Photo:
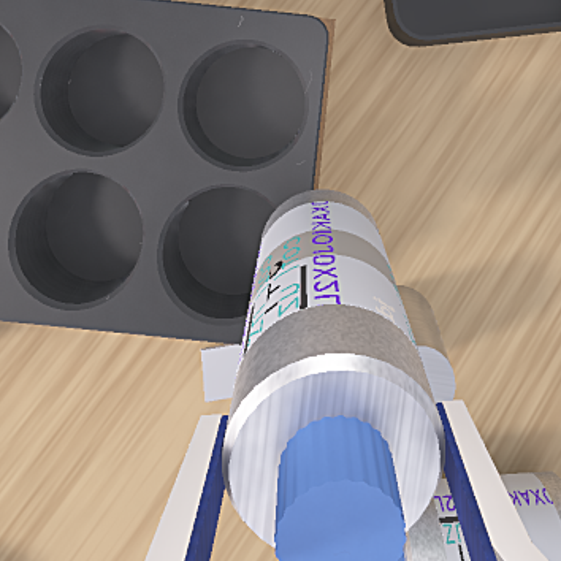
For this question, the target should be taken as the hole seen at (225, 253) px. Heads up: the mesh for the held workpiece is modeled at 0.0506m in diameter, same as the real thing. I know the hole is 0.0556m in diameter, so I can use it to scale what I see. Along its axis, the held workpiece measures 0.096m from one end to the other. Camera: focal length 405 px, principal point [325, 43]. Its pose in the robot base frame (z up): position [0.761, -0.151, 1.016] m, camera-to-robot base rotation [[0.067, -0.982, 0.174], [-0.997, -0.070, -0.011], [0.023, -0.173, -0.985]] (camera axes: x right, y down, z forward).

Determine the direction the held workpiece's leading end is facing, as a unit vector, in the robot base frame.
[0.26, 0.05, -0.97]
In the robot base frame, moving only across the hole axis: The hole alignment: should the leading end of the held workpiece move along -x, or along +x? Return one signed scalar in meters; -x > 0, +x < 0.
0.0082
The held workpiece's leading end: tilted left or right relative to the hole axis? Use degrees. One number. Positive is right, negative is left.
-5
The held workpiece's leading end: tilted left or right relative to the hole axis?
Left
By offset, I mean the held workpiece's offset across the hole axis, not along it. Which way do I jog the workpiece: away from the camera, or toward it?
away
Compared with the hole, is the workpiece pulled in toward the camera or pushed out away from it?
Pulled in
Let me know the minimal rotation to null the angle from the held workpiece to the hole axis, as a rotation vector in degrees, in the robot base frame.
[-3, 10, 0]
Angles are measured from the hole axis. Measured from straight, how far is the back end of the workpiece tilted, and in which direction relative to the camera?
10°, away from the camera
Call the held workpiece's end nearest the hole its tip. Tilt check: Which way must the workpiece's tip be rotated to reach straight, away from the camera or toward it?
The tip must be rotated 10° away from the camera.
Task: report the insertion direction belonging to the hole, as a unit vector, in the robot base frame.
[0.08, 0.00, -1.00]
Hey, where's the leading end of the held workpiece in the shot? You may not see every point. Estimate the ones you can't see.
[320, 244]
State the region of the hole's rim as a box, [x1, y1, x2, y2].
[161, 188, 289, 321]
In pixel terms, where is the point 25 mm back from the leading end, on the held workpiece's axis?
[323, 284]
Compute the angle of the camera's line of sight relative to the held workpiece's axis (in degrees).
32 degrees
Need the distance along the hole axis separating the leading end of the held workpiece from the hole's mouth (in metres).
0.0045 m
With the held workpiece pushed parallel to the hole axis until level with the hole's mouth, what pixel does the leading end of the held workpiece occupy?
[320, 240]
